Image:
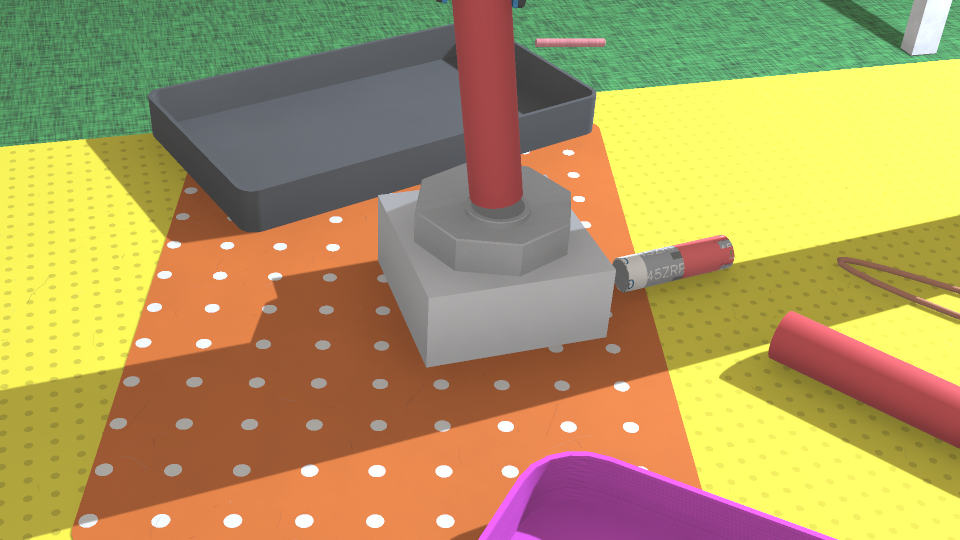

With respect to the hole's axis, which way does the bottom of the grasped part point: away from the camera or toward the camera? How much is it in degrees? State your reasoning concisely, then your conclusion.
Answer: Bottom at (496, 194)
50 mm back along its center line: (488, 98)
If it were straight, that would be at (503, 97)
The difference has a component of 0.3 px toward the camera
At about 1.0 px/mm, that's 0.3 / 1.0 = 0.3 mm
Its tail end leans asin(0.3 / 50) = 0° that way
=> 0 degrees

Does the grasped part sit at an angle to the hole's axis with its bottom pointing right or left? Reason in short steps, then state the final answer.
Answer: Bottom at (496, 194)
50 mm back along its center line: (488, 98)
If it were straight, that would be at (503, 97)
The difference has a component of 14.0 px left
At about 2.25 px/mm, that's 14.0 / 2.25 = 6.2 mm
Its tail end leans asin(6.2 / 50) = 7° that way, so its bottom points right
=> right

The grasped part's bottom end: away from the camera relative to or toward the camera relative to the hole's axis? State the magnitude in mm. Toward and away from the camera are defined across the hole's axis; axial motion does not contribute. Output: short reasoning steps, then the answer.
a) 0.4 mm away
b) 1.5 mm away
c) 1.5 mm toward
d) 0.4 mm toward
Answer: Bottom at (496, 194), hole at (498, 204)
Gap along the axis ≈ 6.5 mm
Pushed straight in, it lands at (495, 206)
Its miss has a component of 1.7 px toward the camera
Scale that way ≈ 1.1 px/mm
Offset = 1.7 / 1.1 = 1.5 mm
=> c

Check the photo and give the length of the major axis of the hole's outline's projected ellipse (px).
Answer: 54 px

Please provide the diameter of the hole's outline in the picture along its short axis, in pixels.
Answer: 28 px

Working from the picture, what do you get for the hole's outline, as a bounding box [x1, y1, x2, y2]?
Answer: [471, 191, 525, 219]

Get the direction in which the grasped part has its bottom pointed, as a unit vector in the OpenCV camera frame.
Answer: [0.07, 0.82, 0.57]

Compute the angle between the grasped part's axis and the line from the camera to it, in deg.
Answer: 59 degrees
